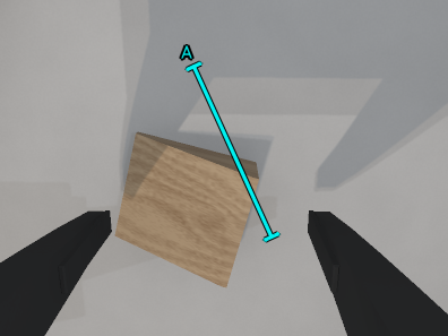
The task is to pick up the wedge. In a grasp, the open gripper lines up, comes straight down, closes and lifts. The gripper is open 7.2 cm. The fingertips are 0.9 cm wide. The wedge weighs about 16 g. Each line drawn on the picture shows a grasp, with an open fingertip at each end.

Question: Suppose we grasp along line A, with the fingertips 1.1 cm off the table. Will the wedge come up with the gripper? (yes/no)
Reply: no
